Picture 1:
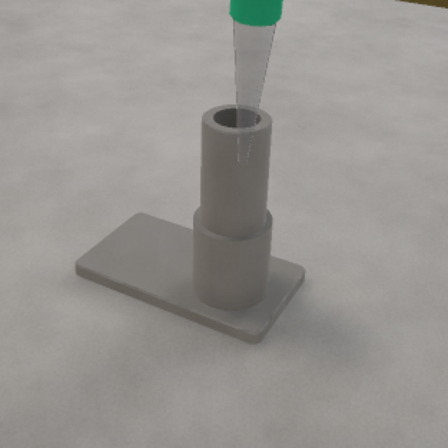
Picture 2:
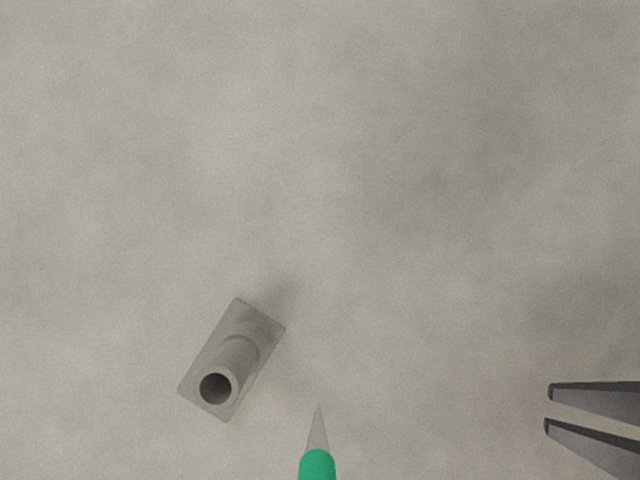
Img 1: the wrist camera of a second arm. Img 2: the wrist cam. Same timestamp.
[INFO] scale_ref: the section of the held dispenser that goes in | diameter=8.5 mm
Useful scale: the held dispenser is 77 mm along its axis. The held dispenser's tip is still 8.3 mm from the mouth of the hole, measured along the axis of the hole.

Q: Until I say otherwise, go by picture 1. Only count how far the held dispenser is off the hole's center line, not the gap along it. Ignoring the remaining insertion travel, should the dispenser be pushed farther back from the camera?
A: Yes.

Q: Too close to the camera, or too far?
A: Too close.

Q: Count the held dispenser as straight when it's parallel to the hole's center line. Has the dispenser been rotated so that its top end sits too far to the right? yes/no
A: yes

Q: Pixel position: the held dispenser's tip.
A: (242, 163)

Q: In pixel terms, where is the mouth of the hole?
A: (237, 117)

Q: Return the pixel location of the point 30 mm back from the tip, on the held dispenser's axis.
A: (254, 26)

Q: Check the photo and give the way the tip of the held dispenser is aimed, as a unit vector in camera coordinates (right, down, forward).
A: [-0.08, 0.90, 0.42]

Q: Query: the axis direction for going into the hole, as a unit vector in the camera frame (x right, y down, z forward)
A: [-0.04, 0.90, 0.43]

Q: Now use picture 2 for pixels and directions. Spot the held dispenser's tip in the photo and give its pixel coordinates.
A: (318, 406)

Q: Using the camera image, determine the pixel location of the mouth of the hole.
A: (215, 388)

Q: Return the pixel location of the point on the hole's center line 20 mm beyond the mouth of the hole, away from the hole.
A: (195, 418)

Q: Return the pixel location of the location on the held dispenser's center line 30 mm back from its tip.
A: (317, 461)

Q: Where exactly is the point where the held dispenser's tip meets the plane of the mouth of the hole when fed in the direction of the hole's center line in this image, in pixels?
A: (318, 394)

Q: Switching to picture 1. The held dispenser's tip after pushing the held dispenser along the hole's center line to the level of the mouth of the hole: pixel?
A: (241, 196)
